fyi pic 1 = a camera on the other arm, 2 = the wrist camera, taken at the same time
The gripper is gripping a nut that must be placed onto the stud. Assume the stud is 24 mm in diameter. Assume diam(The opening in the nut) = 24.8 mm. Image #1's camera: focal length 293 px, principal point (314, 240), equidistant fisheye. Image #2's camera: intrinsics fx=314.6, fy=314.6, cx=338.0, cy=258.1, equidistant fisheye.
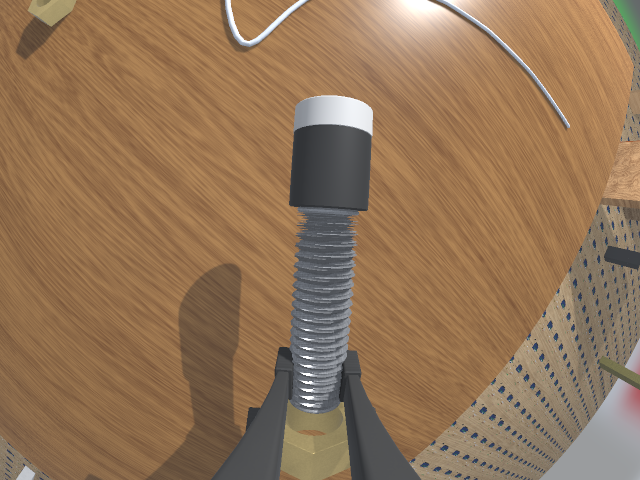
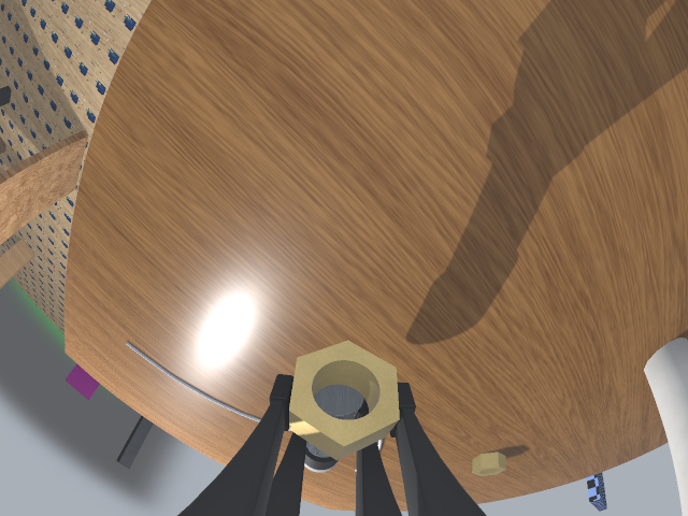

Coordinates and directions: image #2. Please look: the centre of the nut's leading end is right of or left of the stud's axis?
Right

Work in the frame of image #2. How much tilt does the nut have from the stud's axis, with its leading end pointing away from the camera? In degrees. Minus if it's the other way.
-1

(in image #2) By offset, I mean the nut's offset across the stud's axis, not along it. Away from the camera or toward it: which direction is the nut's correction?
Away from the camera.

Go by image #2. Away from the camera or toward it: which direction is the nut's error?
Toward the camera.
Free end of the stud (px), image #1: (314, 398)
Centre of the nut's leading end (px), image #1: (313, 415)
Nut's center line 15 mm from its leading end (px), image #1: (311, 439)
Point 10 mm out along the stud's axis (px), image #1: (313, 415)
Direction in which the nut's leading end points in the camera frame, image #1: [0.06, -0.99, -0.12]
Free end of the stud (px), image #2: (338, 390)
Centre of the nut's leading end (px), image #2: (339, 410)
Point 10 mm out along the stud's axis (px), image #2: (341, 380)
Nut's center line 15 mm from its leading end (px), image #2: (344, 395)
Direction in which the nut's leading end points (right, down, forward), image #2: [-0.12, 0.77, 0.63]
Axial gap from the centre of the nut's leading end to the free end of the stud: 1.9 mm
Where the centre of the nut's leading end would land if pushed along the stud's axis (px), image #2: (338, 411)
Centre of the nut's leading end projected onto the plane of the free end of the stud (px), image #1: (313, 412)

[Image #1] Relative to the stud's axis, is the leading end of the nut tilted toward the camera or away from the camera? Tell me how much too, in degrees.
1 deg toward

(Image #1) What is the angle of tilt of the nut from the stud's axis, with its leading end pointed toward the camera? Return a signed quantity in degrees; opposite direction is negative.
1
